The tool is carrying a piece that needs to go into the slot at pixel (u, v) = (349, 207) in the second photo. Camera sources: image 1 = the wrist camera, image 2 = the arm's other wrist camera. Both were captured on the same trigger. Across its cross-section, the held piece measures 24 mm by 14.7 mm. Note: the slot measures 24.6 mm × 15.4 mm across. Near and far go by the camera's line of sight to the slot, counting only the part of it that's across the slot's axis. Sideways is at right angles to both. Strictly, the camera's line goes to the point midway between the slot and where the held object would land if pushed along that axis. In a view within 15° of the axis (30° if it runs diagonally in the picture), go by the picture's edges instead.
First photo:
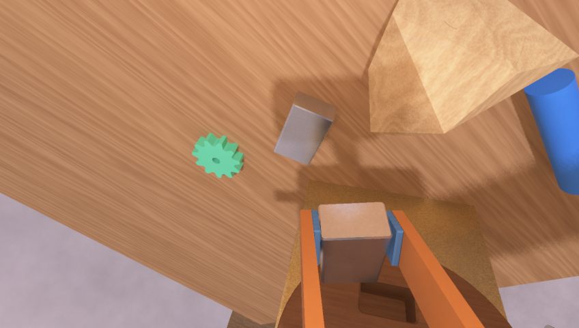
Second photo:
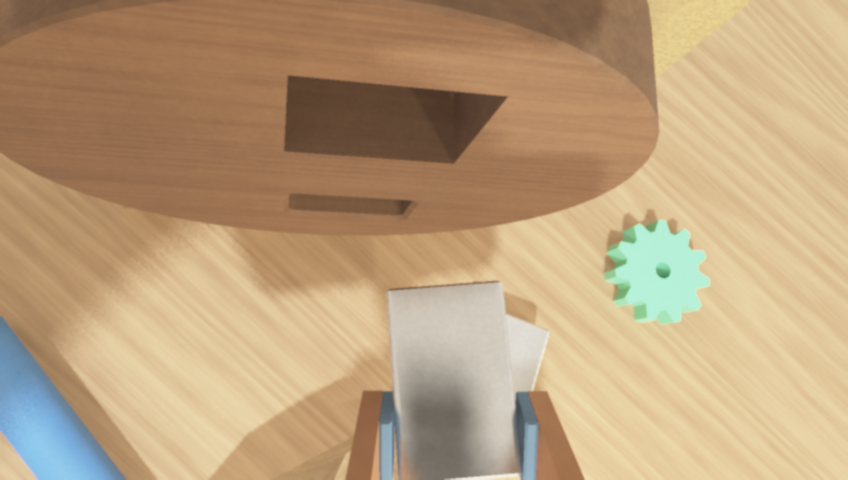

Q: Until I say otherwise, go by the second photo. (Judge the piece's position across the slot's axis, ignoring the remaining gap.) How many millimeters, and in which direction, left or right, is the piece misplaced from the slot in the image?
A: 19.8 mm, right
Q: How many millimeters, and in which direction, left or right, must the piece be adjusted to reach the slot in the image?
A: 19.8 mm, left
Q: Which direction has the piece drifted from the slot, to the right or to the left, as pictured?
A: It has drifted to the right.
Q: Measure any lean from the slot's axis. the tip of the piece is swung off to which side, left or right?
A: left
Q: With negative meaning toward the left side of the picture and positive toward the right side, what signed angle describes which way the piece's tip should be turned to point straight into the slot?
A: +5°
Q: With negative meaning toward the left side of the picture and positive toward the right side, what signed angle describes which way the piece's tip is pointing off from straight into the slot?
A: -5°
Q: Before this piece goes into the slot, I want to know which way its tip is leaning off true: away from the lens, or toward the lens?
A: Away from the lens
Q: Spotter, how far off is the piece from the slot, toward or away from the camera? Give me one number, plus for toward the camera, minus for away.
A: -7.1 mm
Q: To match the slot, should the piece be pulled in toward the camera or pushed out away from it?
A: Pulled in
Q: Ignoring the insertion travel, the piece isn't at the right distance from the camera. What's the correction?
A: Bring it closer to the camera.
